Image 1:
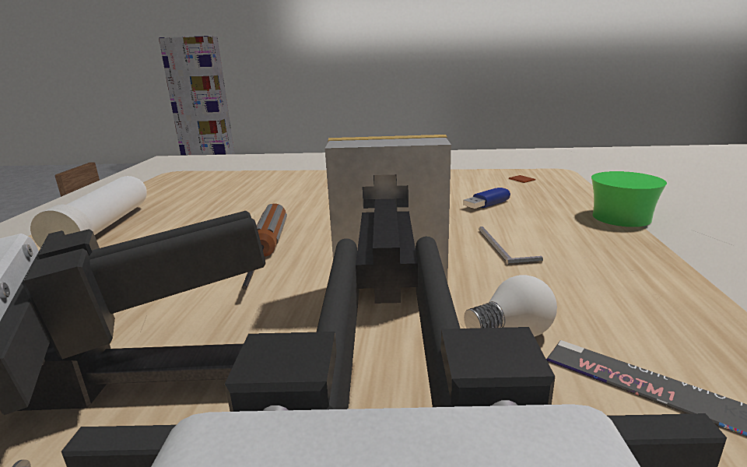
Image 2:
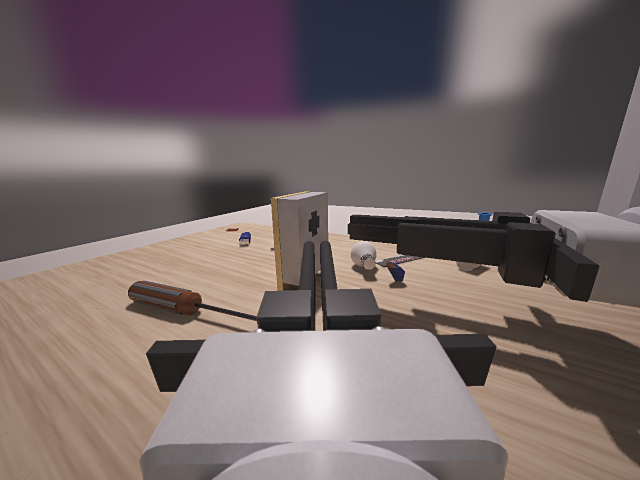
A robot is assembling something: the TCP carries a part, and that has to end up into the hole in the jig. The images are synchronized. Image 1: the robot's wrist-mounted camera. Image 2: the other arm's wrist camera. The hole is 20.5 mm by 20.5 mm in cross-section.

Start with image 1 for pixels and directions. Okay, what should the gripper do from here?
It's lined up and straight, so slide it straight in.
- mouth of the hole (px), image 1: (385, 197)
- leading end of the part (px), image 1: (385, 221)
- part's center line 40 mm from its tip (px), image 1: (386, 266)
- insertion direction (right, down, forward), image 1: [0.00, -0.36, 0.93]
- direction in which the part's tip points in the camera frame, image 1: [0.00, -0.36, 0.93]
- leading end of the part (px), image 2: (351, 226)
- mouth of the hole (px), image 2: (314, 223)
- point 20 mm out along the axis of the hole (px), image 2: (337, 225)
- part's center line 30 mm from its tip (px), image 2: (391, 230)
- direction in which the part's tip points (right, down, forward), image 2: [-0.90, -0.10, 0.43]
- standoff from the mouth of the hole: 31.7 mm
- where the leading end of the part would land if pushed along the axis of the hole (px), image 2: (314, 223)
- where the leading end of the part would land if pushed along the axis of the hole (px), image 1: (385, 197)
